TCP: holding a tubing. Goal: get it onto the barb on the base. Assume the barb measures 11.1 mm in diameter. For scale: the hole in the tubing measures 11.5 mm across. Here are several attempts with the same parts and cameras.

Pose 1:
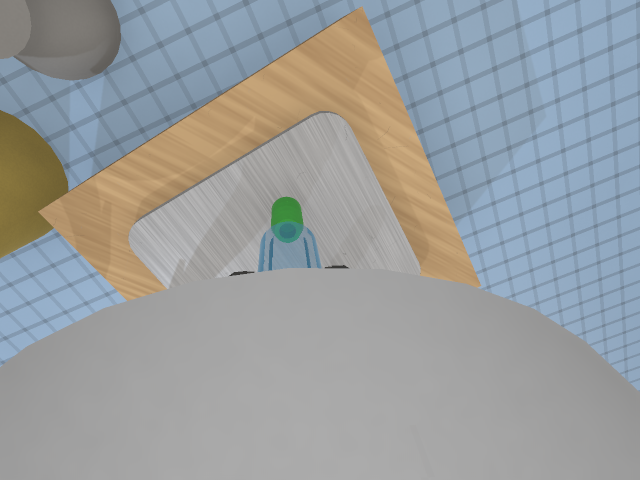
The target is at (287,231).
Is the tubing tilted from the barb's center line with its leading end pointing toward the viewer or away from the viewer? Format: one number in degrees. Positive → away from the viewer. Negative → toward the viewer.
0
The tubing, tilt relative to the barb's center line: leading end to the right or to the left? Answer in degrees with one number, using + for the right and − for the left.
0
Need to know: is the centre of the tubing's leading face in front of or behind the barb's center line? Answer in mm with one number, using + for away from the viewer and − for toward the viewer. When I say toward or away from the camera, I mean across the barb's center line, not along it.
0.0
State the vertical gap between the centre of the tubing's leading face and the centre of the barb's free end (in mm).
11.6 mm

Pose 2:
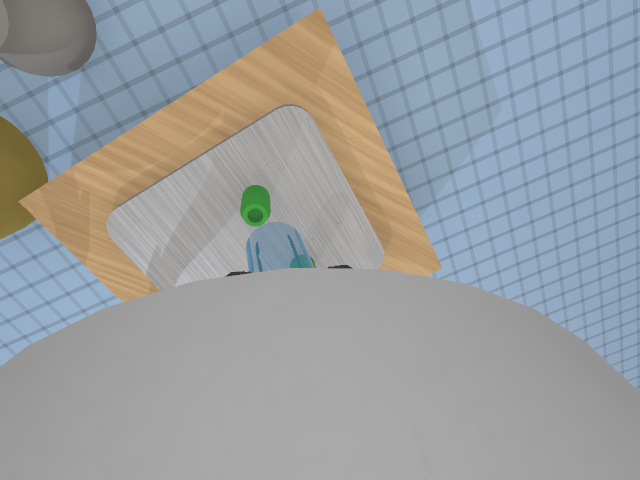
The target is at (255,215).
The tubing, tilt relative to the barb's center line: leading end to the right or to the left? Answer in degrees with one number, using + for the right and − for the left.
-6
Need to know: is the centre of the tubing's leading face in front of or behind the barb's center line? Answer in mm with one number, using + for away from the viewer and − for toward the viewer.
0.3
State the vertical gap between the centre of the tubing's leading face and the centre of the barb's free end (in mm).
24.4 mm

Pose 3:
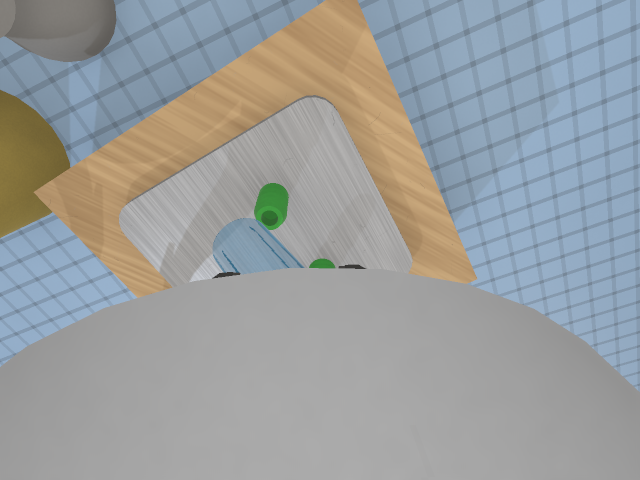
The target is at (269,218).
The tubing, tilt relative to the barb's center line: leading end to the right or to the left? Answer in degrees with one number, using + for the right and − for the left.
-32
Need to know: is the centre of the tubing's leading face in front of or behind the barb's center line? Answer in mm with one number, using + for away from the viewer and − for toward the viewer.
2.4
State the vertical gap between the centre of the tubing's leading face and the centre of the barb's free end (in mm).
16.2 mm

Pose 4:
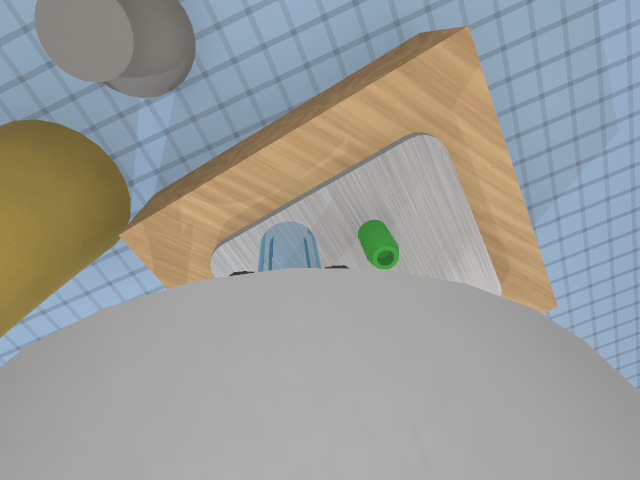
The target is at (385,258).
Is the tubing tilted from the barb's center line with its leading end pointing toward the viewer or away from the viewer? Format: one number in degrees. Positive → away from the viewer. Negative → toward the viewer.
0
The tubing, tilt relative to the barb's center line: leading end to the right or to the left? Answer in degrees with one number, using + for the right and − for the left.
0
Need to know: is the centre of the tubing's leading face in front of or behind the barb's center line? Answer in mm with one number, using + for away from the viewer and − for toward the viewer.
-14.2
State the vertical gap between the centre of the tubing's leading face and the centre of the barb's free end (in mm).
1.0 mm

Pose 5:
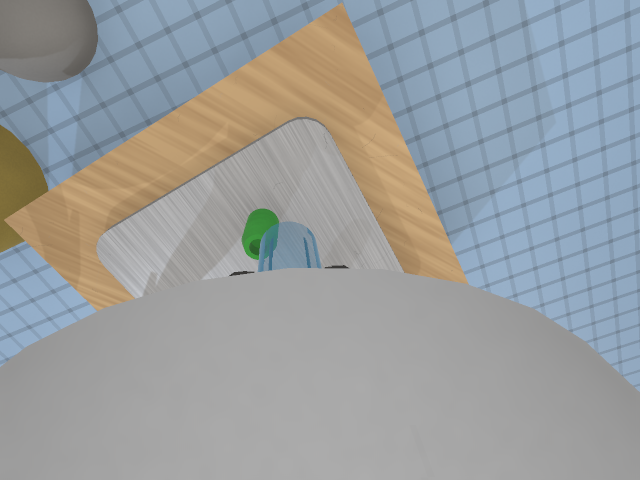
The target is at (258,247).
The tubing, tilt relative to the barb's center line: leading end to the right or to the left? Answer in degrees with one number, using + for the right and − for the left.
-3
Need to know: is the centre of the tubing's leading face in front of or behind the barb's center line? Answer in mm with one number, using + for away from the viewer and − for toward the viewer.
-1.7
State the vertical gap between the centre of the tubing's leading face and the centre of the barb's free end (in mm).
0.8 mm

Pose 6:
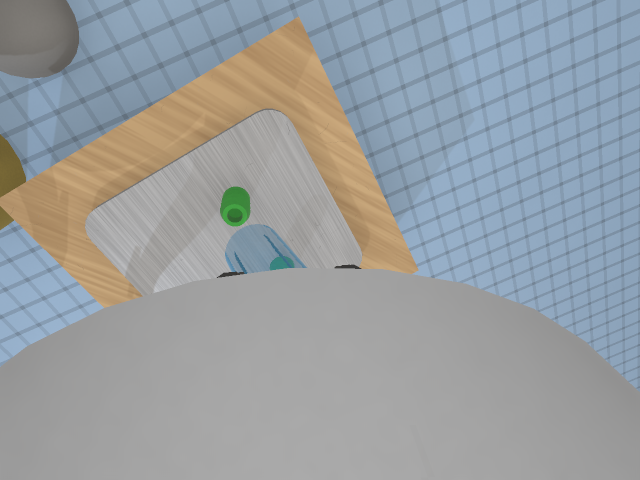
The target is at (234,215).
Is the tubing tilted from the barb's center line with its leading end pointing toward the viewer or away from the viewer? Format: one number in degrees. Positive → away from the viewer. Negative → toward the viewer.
0
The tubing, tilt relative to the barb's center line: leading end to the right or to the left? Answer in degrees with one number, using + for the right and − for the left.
-16
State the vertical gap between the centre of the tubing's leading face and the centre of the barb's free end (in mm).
29.0 mm
